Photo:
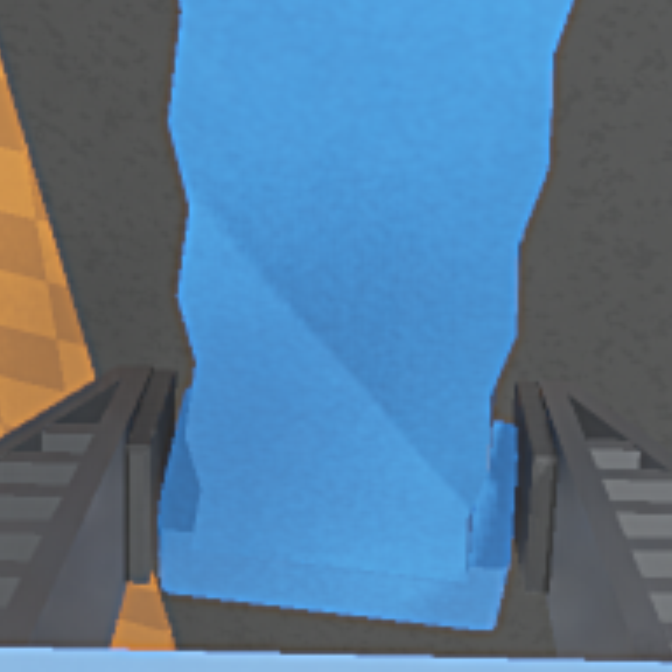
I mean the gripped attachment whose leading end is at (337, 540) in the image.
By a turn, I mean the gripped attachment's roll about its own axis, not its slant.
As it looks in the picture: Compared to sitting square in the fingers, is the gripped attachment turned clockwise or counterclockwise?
Clockwise
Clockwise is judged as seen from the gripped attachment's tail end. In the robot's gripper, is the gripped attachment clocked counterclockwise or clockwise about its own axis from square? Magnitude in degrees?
Clockwise, 5°
